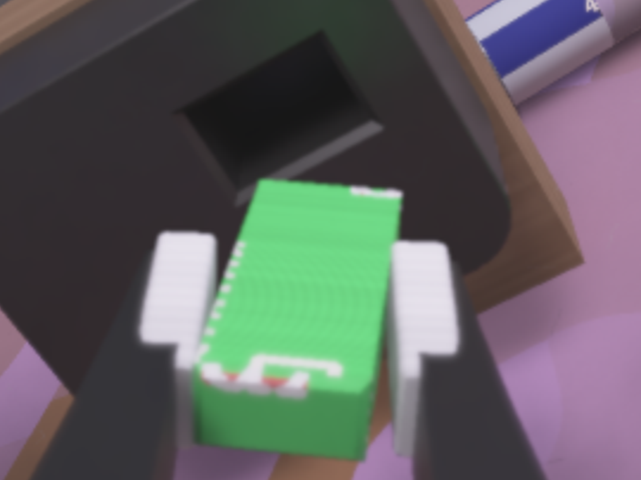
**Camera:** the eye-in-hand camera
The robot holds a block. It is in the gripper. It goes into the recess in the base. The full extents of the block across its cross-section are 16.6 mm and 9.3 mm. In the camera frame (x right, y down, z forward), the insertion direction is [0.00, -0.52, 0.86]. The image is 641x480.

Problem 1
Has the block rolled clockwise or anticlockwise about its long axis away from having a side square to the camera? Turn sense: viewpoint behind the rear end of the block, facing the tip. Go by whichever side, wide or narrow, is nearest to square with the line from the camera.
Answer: Anticlockwise
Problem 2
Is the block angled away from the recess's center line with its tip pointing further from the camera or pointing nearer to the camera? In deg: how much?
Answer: 2° further
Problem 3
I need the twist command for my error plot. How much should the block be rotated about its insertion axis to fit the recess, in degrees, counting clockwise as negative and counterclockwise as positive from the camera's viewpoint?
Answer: 33°
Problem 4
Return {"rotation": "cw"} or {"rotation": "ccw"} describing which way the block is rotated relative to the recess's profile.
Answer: {"rotation": "cw"}
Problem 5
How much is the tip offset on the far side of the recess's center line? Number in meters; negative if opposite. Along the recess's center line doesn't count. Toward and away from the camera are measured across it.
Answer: +0.0029
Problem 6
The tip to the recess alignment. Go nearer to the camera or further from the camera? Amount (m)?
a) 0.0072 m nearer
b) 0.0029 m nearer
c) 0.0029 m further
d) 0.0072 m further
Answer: b
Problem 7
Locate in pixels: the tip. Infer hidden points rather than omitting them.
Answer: (329, 218)
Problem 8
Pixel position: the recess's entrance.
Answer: (277, 121)
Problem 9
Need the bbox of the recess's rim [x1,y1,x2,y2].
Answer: [182, 40, 372, 196]
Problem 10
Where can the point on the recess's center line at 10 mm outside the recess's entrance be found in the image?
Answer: (275, 154)
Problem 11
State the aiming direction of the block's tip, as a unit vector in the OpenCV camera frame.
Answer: [0.11, -0.48, 0.87]
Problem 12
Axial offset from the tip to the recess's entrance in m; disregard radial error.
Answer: 0.0210 m
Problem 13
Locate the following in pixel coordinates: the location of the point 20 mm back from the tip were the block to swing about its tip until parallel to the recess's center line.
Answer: (330, 306)
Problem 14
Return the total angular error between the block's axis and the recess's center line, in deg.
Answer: 7
